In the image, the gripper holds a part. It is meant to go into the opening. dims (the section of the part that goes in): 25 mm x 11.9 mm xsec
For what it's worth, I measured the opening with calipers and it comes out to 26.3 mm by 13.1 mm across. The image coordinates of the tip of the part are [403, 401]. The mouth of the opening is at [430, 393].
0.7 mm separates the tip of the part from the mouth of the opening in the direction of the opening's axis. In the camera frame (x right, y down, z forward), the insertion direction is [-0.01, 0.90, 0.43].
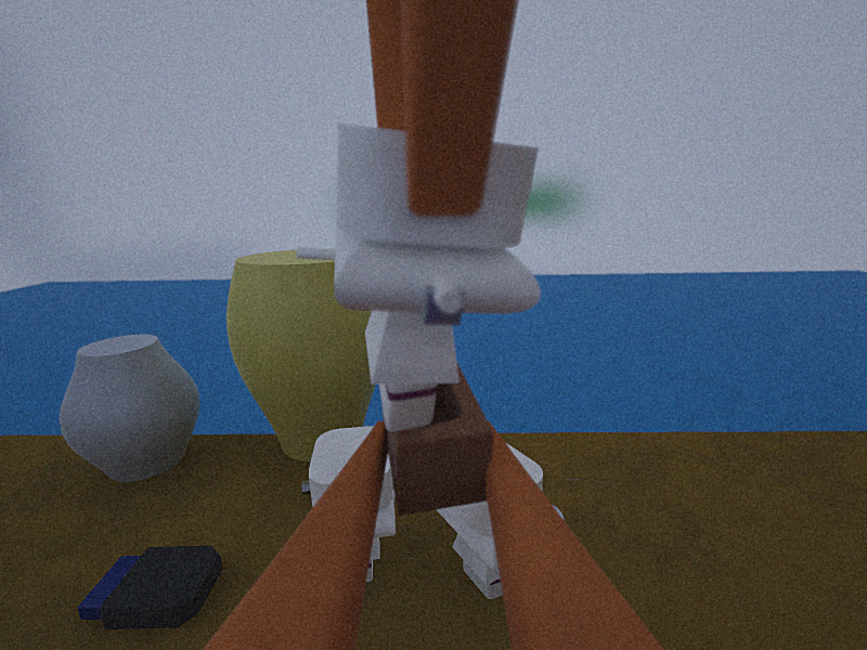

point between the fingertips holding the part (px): [419, 194]
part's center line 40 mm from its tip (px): [417, 254]
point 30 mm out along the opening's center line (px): [431, 291]
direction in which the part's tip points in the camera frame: [-0.11, 0.91, 0.41]
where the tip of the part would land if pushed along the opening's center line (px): [403, 403]
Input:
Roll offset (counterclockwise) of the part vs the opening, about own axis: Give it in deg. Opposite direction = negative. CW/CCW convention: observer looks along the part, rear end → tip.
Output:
-1
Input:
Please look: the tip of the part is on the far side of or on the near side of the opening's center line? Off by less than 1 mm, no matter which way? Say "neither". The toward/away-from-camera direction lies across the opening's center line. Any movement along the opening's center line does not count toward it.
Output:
near side
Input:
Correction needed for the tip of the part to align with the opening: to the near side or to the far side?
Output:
far side
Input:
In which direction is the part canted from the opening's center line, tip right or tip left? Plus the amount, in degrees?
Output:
left, 5°
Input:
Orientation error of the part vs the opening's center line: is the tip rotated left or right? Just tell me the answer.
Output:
left
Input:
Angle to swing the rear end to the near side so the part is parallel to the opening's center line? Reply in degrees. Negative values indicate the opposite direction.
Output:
+1
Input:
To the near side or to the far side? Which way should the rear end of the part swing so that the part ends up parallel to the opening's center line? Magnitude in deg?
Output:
near side, 1°
